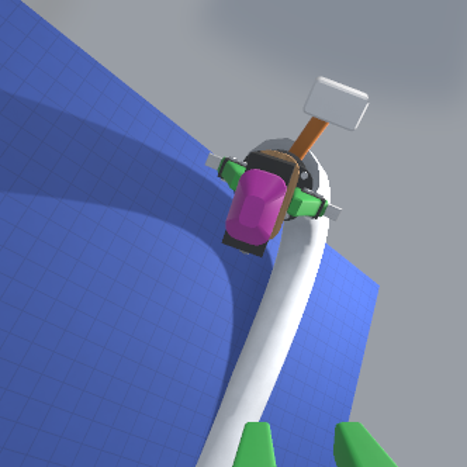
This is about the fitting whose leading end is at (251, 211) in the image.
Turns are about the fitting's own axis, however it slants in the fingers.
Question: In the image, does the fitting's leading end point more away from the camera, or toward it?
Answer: toward

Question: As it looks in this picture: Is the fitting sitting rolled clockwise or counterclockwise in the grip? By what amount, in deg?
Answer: 5° counterclockwise

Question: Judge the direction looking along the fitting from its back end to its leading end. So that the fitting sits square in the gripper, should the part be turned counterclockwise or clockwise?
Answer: counterclockwise
